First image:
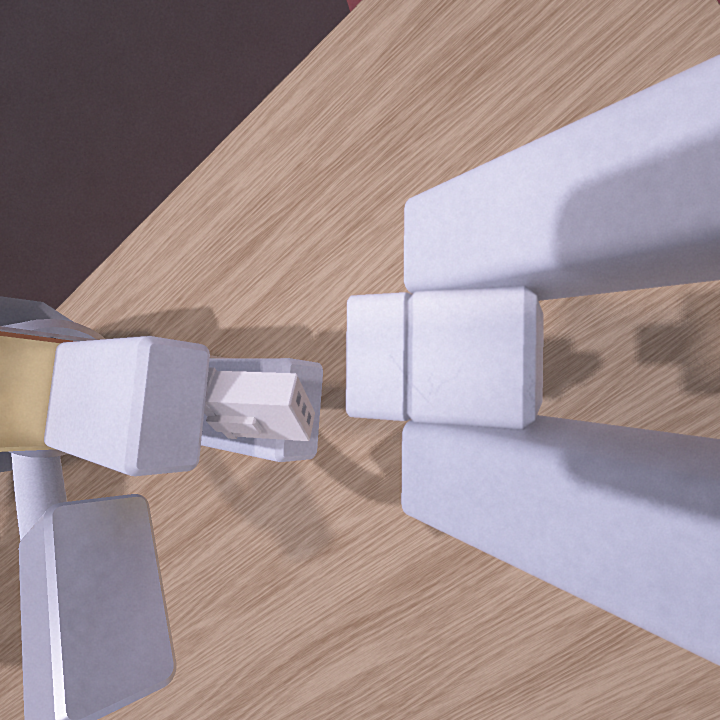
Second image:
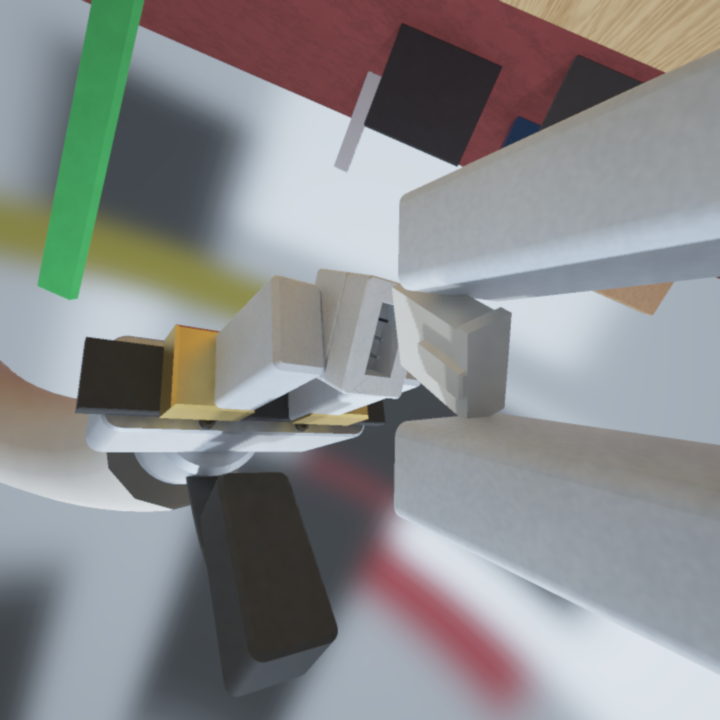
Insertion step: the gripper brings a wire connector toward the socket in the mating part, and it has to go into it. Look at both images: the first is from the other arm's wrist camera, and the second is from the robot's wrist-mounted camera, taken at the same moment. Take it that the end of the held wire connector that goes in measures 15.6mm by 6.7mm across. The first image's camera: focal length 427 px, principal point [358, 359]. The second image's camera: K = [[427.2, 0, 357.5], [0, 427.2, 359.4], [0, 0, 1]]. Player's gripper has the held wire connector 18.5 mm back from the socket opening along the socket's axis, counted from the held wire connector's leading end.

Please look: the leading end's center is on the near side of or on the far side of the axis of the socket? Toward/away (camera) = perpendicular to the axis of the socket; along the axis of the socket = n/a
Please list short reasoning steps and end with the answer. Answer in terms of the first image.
The first image: leading end at [304, 409], socket at [381, 356]
The second image: leading end at [412, 320], socket at [386, 341]
Let g be the gap along the axis, d the offset away from the first image's camera, and s the offset downward in the first image
s ≈ 9.9 mm
In the first image it looks 14.9 mm out along the axis: 0.93 g - 0.38 d + 0.03 s = 14.9
In the second image it looks -4.7 mm across the axis (down is positive): -0.98 d + 0.18 s = -4.7
Solving: g = 18.4 mm, d = 6.6 mm
So: far side

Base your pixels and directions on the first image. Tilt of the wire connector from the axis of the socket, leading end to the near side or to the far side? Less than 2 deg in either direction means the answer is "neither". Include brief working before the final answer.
Leading end at [304, 409]
10 mm back along its center line: [255, 406]
If it were straight, that would be at [262, 406]
The difference has a component of 8.1 px to the near side
At about 3.14 px/mm, that's 8.1 / 3.14 = 2.6 mm
Its back end leans asin(2.6 / 10) = 15° that way, so its leading end points to the far side
So: far side

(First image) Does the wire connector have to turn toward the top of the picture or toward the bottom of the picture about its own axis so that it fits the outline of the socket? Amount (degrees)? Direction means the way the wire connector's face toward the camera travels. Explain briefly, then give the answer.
Across its leading end, its midline runs from [300, 424] to [307, 394]
Matched to the socket, that would run from [303, 426] to [304, 392]
So it's rolled about 34° toward the top of the picture
So: 34 deg down

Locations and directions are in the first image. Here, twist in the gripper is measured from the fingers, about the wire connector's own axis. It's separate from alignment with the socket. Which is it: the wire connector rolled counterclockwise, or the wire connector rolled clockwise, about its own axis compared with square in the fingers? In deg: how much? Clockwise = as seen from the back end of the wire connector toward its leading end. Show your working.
Across its leading end, its midline runs from [300, 424] to [307, 394]
Square in the fingers, that would run from [303, 426] to [305, 392]
So it's rolled about 27° counterclockwise
So: 27 deg counterclockwise

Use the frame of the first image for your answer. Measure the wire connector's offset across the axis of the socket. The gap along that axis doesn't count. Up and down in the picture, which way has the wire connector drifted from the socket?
Down

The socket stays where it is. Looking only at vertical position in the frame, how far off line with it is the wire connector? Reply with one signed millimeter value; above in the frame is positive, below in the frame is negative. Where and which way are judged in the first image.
-9.9 mm
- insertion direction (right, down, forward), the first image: [0.90, 0.01, -0.43]
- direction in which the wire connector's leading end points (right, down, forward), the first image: [0.98, 0.03, -0.18]
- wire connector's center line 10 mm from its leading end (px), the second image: [449, 347]
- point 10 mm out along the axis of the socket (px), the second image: [415, 350]
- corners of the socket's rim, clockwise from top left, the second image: [382, 301], [408, 308], [390, 378], [364, 374]
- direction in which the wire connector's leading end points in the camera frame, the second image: [-0.47, -0.48, 0.74]
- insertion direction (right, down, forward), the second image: [-0.54, -0.24, 0.81]
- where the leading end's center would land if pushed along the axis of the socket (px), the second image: [354, 305]
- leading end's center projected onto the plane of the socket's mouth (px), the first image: [393, 415]

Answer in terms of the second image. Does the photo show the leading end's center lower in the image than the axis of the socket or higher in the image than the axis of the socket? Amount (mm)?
5.2 mm higher

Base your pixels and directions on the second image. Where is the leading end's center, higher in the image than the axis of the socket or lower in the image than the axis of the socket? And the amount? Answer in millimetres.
5.2 mm higher
